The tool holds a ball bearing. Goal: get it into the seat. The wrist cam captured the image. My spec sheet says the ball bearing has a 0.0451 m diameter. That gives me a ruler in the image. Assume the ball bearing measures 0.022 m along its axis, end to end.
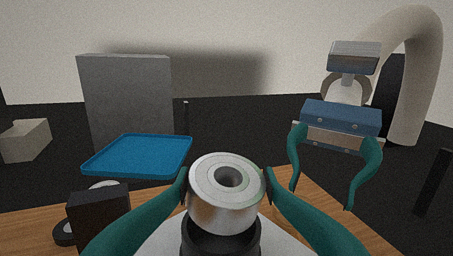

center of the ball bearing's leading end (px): (222, 201)
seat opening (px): (221, 222)
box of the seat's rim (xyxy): [186, 199, 256, 253]
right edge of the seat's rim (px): (255, 223)
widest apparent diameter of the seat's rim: 70 px
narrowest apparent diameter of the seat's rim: 54 px
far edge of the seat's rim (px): (222, 199)
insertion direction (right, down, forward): [-0.04, 0.93, 0.36]
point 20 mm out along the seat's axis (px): (222, 197)
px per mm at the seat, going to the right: 1.5
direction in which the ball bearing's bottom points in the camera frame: [-0.17, 0.84, 0.51]
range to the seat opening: 15.3 cm
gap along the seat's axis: 17.2 mm
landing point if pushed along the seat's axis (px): (221, 222)
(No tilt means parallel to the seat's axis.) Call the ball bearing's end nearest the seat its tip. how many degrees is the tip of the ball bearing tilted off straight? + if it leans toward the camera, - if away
-10°
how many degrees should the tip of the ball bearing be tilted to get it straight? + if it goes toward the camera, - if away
+10°
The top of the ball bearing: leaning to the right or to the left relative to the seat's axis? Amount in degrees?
7 degrees right
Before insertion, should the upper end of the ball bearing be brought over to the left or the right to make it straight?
left
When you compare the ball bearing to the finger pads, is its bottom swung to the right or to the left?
left
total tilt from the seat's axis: 12 degrees
